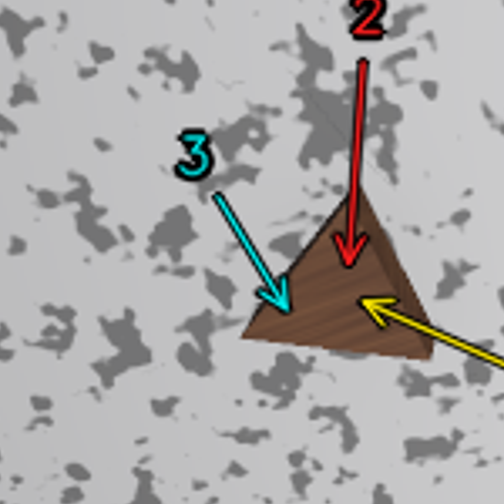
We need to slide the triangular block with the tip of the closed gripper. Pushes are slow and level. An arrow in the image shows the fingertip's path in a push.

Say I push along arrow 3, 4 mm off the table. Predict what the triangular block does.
It slides, and turns counterclockwise by about 35° (seen from above).
